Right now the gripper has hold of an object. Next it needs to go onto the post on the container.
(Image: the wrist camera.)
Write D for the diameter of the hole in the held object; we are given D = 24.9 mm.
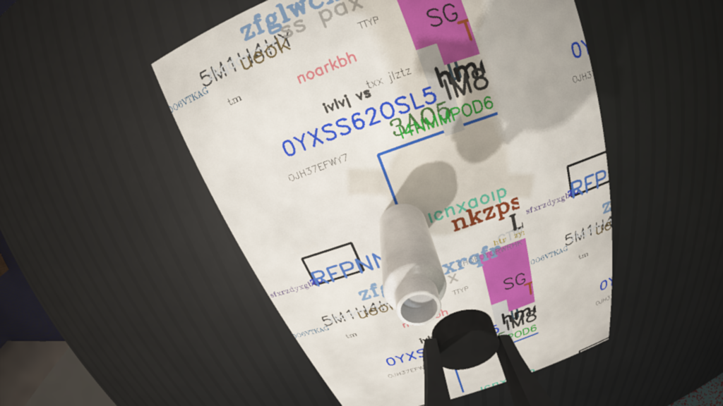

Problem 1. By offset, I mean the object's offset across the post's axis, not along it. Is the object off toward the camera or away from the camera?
toward the camera
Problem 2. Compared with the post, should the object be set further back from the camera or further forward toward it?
Further back
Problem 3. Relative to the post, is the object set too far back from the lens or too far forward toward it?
Too far forward toward the lens, 8 mm.
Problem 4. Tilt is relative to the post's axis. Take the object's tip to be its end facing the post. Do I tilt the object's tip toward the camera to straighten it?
No.
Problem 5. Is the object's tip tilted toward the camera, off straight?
Yes.
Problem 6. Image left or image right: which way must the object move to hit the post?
Image left
